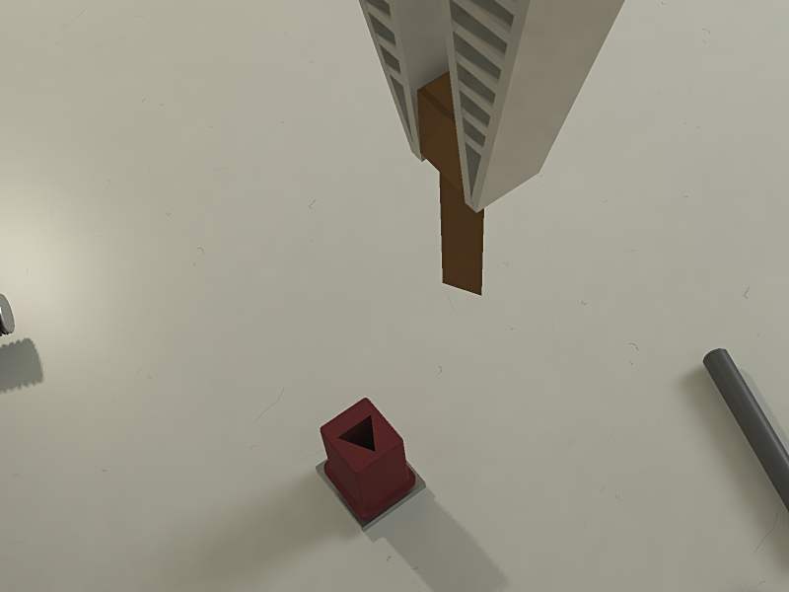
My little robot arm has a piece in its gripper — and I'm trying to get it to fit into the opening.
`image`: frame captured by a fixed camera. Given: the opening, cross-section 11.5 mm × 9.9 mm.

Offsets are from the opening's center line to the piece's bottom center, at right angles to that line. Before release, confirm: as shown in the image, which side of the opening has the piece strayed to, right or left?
Right
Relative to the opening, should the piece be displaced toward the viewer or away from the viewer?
Toward the viewer
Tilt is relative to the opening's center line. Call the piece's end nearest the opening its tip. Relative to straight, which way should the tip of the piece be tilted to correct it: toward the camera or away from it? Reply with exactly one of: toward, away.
toward
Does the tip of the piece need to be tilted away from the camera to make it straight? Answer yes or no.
no
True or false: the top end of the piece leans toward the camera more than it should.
True
